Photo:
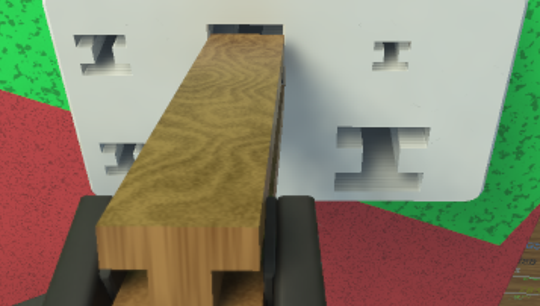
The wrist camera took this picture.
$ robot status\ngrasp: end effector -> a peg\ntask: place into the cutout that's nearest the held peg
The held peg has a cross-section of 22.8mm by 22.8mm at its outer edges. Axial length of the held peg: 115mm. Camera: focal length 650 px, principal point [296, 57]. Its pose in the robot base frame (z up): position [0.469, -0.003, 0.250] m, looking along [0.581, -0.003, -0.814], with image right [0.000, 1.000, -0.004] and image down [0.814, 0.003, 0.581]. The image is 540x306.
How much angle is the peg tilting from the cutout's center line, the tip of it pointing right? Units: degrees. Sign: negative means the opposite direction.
3
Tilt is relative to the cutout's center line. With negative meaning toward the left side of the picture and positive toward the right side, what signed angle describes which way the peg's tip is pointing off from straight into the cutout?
+3°
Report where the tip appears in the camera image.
[248, 69]
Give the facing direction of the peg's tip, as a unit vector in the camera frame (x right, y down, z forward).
[0.01, -0.27, 0.96]
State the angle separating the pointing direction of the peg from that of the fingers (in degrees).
29 degrees
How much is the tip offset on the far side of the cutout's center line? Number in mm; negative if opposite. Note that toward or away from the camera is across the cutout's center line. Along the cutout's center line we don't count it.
0
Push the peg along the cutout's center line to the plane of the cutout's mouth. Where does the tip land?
[249, 57]
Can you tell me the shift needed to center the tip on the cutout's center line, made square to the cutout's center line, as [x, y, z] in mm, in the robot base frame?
[-0.6, -0.7, 0.0]
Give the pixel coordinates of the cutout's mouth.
[247, 56]
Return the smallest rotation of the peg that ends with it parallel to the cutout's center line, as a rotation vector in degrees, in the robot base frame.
[-1, 20, 0]
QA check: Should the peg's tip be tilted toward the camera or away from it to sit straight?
The tip should be tilted 20° toward the camera.
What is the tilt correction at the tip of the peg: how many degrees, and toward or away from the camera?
20° toward the camera
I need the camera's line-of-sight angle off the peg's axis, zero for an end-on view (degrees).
17 degrees
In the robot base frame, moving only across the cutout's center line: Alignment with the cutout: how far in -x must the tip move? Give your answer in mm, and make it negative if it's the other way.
1
